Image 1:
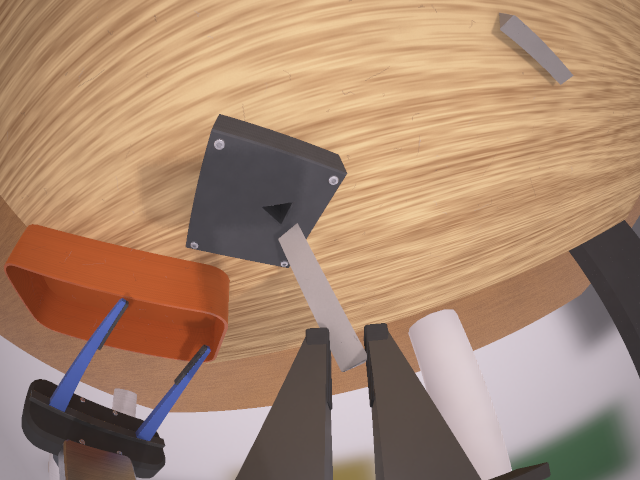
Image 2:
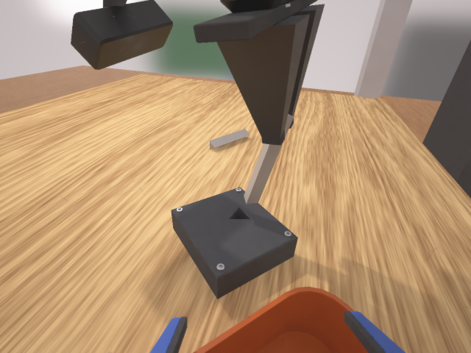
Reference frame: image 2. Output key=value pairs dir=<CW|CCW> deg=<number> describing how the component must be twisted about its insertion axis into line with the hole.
dir=CW deg=33
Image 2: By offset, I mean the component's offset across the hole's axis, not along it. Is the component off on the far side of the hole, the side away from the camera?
Yes
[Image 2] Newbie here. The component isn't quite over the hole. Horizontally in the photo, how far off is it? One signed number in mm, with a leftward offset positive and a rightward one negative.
-6.8 mm
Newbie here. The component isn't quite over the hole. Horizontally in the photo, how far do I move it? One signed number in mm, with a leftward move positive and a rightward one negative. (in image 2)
+6.8 mm
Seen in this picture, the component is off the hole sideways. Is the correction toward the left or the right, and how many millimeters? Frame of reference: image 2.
Toward the left, 6.8 mm
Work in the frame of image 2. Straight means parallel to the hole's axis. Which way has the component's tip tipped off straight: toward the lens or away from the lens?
Toward the lens, by 10°.
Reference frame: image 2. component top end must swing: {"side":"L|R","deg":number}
{"side":"L","deg":15}
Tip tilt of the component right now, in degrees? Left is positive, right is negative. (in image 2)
+15°
